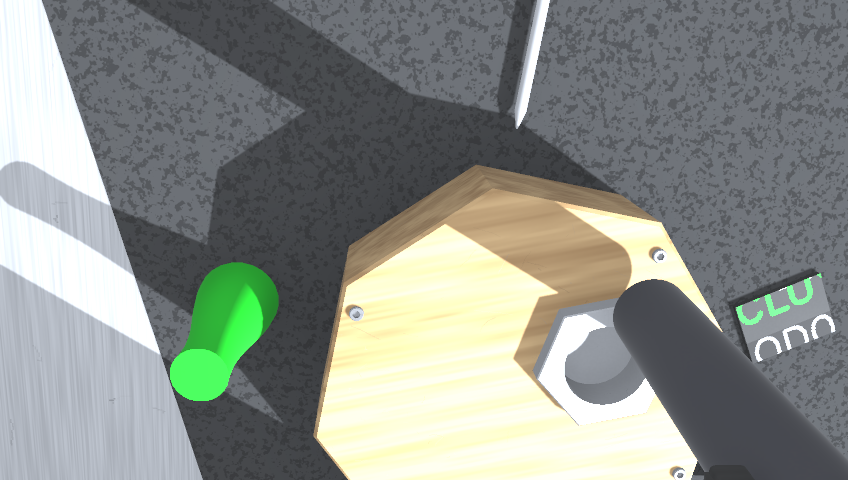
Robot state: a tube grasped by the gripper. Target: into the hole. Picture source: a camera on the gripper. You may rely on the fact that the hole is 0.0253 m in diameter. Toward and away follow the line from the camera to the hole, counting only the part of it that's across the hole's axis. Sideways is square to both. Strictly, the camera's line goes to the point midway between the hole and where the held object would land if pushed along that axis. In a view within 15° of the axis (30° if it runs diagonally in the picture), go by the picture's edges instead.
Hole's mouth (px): [606, 366]
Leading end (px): [651, 315]
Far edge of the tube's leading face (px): [672, 342]
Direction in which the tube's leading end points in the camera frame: [0.00, -0.27, 0.96]
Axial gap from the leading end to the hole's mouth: 5.6 mm
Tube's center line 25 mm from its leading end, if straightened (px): [686, 353]
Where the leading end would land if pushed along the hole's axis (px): [644, 307]

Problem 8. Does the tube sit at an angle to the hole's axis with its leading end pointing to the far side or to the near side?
Far side

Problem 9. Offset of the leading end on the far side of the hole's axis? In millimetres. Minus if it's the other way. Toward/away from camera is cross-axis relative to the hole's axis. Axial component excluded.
-8.1

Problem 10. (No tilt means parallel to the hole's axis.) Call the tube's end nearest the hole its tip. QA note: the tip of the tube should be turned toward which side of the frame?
Left

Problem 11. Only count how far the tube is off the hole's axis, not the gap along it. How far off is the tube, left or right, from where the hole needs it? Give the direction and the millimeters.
19.1 mm right

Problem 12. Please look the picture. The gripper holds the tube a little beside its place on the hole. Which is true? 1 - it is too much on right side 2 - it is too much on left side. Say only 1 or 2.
1
